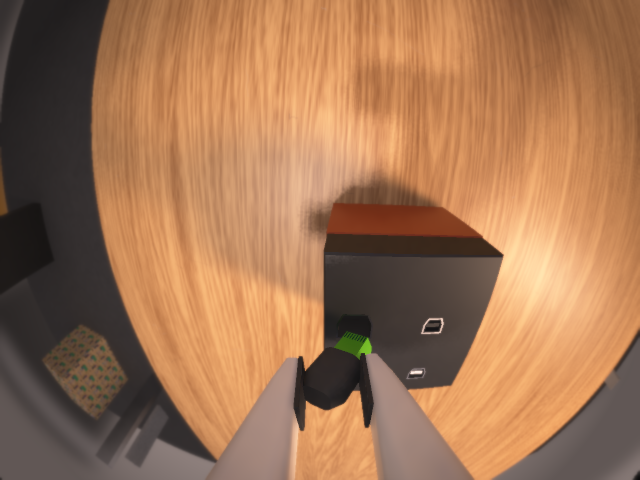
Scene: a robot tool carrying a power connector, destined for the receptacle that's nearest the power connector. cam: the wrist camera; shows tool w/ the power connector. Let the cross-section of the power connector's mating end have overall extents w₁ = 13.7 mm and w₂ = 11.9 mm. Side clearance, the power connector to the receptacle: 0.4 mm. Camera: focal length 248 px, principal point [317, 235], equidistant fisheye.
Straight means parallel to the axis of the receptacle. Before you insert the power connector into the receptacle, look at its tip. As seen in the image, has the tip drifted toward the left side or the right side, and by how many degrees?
The right side, 25 degrees
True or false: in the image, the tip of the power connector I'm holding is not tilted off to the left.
True
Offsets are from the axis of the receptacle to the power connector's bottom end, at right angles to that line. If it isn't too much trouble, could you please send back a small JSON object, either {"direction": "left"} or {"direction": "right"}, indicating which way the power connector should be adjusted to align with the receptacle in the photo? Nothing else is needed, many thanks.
{"direction": "left"}
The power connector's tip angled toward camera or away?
away
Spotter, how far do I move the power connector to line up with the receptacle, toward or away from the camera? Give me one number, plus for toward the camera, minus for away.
+5 mm
